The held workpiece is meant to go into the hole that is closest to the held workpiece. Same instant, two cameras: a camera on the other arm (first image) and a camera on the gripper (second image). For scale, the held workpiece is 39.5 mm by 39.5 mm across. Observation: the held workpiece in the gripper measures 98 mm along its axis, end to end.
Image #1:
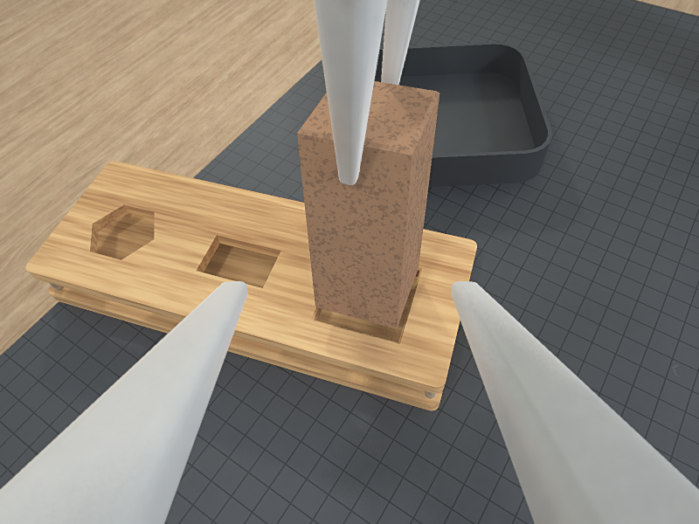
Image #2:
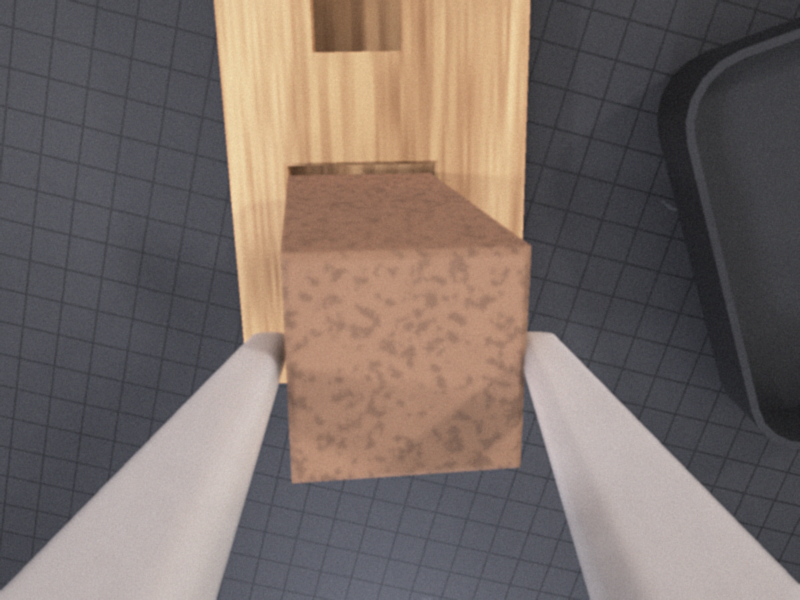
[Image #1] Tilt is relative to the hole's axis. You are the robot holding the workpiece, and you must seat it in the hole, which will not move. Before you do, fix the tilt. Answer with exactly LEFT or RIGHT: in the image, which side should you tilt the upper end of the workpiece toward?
LEFT
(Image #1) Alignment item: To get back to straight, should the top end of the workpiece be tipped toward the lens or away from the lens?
The top end should be tipped 8° toward the lens.
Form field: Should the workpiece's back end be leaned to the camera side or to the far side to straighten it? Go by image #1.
The back end should be leaned 8° to the camera side.
